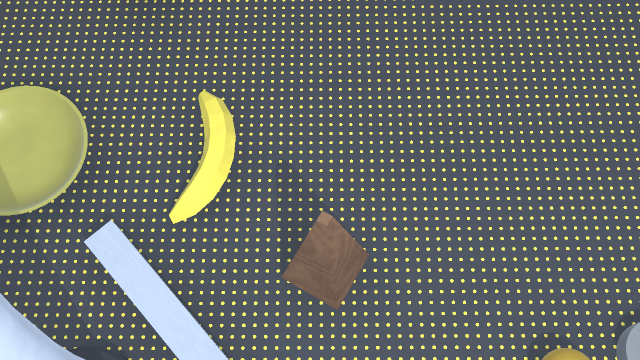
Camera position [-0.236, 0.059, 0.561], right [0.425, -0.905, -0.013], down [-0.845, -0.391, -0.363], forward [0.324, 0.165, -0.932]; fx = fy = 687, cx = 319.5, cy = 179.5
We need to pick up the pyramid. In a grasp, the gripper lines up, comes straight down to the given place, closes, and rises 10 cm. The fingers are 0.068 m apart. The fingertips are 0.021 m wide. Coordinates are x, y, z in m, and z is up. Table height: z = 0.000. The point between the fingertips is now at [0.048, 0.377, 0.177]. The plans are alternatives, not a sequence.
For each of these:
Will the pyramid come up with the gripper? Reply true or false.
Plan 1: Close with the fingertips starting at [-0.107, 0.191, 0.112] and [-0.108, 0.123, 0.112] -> false
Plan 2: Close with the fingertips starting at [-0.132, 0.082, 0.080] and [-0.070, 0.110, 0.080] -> false
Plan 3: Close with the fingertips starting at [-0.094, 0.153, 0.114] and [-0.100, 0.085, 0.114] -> true
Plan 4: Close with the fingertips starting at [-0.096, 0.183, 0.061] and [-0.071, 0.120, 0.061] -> false
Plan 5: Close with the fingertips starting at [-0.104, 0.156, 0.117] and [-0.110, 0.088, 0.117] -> true
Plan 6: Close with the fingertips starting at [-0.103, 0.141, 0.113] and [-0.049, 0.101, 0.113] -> false
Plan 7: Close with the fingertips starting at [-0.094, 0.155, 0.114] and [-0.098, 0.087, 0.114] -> true
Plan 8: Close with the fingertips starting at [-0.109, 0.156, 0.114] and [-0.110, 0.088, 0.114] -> true
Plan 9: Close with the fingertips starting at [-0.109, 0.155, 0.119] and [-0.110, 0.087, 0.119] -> true
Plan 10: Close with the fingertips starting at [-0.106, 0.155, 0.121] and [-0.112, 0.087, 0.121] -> true
